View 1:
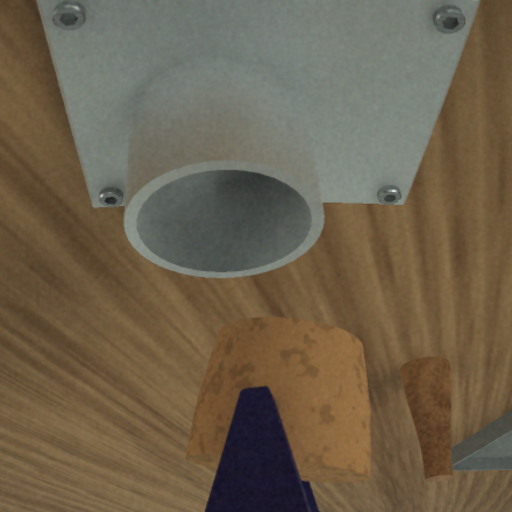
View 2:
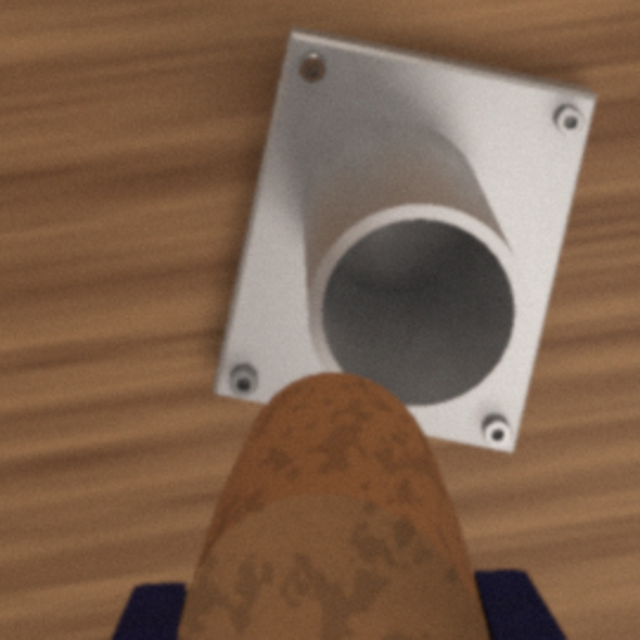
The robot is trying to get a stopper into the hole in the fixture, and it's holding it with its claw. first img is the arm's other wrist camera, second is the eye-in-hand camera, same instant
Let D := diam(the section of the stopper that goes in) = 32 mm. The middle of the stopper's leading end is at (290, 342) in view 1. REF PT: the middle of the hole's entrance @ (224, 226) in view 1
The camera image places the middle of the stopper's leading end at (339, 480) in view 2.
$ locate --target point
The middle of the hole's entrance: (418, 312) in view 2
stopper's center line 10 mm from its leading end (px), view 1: (285, 393)
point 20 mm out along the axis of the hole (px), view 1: (228, 322)
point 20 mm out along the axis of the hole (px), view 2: (448, 428)
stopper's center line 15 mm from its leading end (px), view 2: (336, 587)
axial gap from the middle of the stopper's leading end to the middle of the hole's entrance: 18 mm
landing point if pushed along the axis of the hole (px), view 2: (329, 367)
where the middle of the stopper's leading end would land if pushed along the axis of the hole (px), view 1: (283, 261)

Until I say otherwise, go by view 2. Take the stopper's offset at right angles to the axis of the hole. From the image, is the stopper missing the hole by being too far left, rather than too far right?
Yes

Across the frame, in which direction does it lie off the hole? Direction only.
left

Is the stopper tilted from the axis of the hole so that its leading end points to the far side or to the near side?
far side

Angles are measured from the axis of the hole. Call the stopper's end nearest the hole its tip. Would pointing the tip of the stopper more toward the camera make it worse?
No

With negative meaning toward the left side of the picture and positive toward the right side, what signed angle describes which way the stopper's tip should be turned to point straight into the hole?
-5°

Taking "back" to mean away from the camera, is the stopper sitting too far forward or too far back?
too far back

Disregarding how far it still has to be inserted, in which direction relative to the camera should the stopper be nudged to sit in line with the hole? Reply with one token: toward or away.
toward
